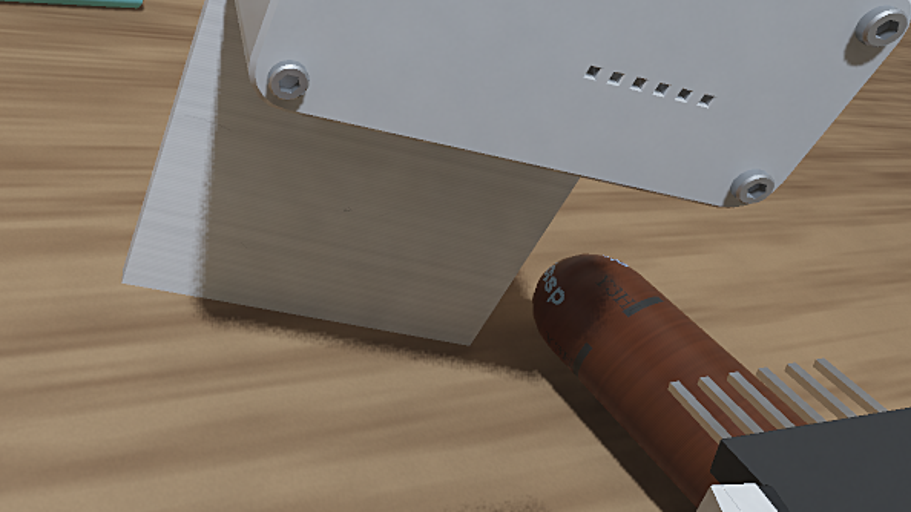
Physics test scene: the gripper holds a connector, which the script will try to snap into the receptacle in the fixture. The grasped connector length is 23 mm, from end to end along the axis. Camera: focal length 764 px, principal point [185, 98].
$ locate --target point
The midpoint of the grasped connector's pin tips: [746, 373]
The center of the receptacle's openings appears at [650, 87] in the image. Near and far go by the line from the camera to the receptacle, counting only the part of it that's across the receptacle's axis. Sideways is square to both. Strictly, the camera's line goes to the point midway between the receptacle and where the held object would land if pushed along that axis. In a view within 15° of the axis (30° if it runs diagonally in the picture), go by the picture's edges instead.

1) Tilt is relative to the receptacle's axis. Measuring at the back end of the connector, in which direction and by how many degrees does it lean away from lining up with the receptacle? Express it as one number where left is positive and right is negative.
-9°
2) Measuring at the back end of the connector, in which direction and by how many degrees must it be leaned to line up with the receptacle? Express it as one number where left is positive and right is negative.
+9°
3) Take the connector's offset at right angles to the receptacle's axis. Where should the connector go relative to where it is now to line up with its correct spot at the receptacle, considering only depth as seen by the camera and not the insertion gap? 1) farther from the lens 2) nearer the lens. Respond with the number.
2
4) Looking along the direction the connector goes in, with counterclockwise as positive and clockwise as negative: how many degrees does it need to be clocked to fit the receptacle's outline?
-18°
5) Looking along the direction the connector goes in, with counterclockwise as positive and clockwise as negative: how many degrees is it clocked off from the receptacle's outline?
18°
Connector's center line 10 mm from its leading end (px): [827, 449]
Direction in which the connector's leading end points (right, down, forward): [-0.14, -0.42, 0.89]
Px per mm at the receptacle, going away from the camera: 5.8
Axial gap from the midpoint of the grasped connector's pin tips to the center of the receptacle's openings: 32.5 mm
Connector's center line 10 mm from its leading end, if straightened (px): [812, 456]
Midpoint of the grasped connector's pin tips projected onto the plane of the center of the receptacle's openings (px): [602, 191]
